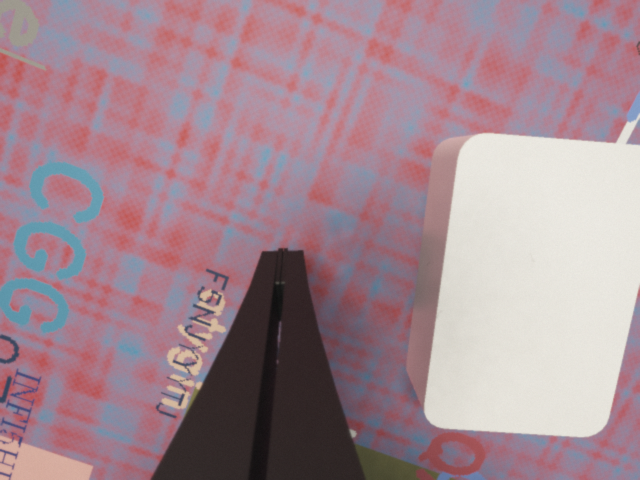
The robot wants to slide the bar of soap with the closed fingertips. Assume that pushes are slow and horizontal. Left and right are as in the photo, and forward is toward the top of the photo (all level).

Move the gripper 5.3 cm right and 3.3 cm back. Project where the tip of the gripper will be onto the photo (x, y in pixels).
[451, 368]

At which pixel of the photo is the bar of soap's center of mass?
[517, 283]

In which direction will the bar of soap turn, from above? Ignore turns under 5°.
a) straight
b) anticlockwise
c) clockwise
b

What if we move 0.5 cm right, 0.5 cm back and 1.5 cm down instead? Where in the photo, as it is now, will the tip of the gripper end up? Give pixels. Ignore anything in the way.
[304, 269]
